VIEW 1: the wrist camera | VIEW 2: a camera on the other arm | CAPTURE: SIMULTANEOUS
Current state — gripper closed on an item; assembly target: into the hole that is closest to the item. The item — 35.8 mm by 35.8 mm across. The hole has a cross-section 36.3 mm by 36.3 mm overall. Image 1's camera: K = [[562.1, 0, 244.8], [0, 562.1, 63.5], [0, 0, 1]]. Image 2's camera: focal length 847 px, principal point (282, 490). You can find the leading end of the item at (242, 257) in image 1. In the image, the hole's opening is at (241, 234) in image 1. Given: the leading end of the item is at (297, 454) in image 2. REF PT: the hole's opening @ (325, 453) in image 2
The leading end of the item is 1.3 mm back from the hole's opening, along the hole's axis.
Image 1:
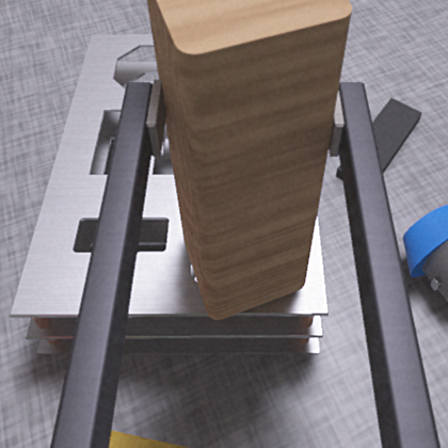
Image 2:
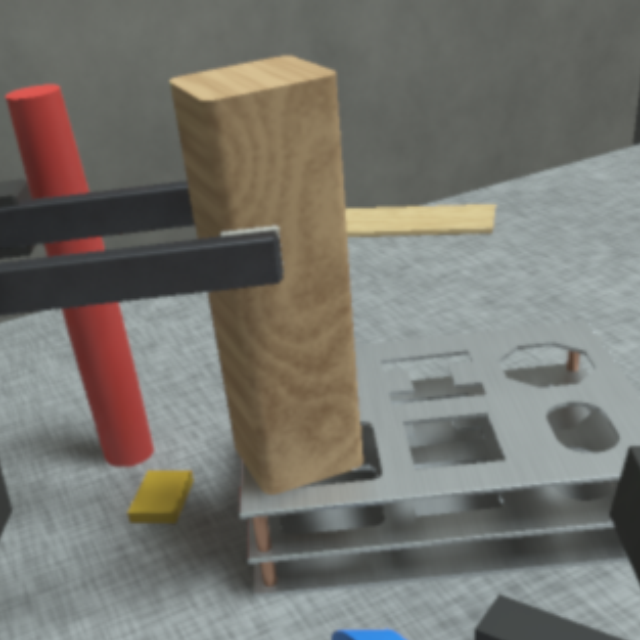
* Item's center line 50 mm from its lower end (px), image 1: (242, 175)
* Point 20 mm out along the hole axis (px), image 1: (241, 204)
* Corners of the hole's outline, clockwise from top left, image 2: (272, 430), (372, 420), (384, 479), (273, 490)
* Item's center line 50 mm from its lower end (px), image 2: (280, 320)
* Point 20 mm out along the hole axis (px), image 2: (320, 403)
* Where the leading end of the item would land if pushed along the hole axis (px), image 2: (297, 457)
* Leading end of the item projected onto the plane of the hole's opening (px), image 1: (242, 258)
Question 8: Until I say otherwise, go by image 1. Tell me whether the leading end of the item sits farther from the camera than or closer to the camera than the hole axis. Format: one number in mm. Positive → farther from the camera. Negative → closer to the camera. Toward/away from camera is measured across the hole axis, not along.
-10
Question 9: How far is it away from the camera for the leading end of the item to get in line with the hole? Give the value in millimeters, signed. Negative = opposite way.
+10
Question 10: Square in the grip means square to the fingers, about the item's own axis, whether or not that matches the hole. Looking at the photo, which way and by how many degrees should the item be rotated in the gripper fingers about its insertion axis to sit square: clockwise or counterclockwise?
clockwise, 20°
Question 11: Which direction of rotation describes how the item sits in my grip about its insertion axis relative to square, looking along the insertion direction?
Counterclockwise
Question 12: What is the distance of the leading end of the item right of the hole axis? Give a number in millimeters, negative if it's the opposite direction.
0
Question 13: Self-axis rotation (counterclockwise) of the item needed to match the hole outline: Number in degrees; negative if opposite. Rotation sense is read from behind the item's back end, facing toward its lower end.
-20
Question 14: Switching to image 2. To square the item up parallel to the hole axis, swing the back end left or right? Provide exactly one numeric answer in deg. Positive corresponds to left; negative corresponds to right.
0
